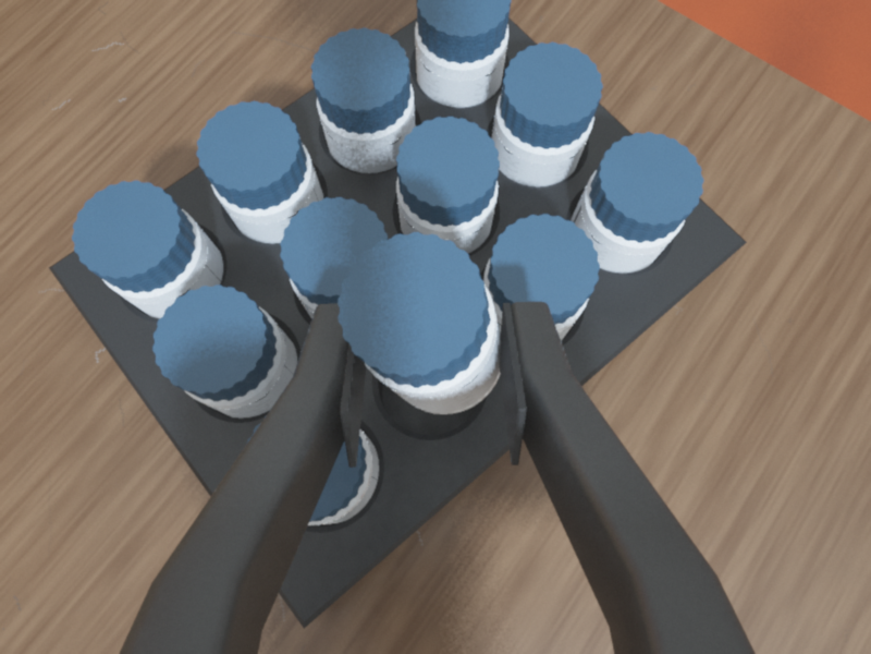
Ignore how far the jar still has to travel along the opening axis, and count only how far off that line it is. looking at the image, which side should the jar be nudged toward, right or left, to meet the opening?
left
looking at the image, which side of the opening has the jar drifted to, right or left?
right
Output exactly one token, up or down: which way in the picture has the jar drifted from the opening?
up
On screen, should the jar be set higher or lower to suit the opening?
lower
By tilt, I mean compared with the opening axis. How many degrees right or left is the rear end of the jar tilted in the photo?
9° left.
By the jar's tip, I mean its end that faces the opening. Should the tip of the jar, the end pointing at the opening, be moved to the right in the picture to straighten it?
No
